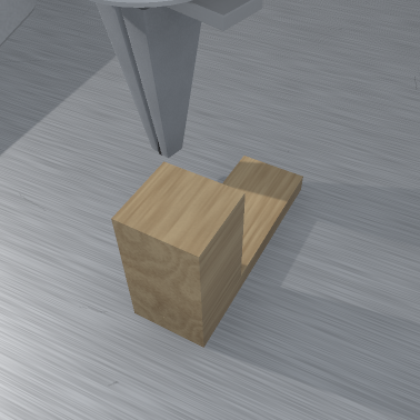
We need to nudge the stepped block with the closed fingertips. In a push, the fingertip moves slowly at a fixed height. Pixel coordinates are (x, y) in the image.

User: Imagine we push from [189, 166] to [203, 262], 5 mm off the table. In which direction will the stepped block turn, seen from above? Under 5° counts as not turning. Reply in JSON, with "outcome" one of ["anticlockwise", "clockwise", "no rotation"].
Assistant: {"outcome": "clockwise"}
